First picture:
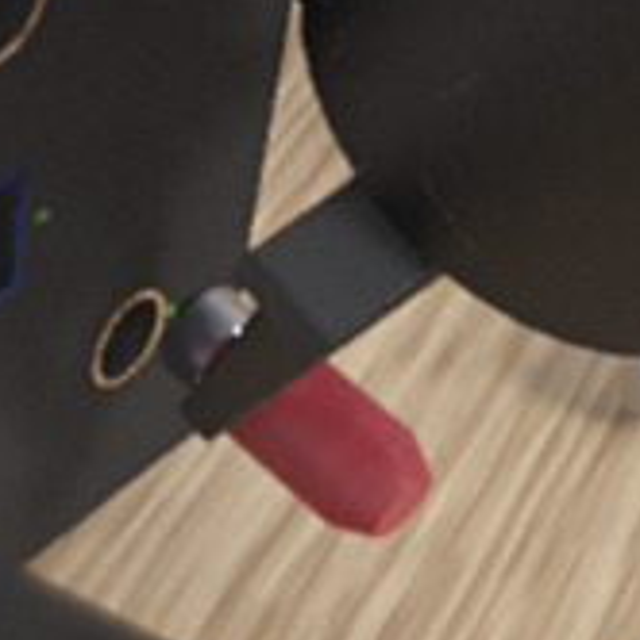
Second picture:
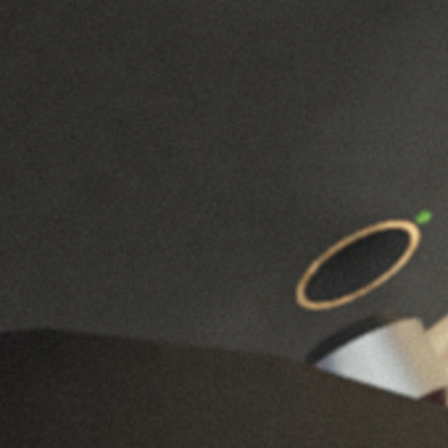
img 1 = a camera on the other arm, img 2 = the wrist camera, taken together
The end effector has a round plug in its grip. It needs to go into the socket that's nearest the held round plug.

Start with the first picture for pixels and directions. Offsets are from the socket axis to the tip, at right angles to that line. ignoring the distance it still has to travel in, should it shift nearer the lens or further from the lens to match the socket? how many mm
further from the lens, 10 mm
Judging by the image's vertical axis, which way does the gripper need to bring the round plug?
Down
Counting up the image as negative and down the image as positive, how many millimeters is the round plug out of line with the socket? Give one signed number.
-8 mm
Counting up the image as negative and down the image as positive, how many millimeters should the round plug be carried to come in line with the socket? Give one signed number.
+8 mm
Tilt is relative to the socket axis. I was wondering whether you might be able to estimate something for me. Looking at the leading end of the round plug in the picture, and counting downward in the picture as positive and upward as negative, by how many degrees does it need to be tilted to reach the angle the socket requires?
+9°
